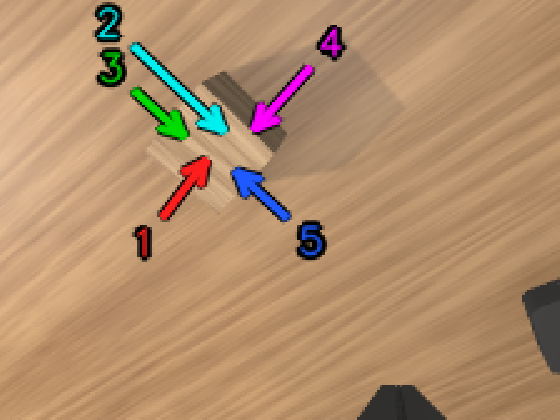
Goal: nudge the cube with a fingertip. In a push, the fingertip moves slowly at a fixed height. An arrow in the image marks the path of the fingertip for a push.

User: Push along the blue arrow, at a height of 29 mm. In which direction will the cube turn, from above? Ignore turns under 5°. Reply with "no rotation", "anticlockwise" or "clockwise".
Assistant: no rotation
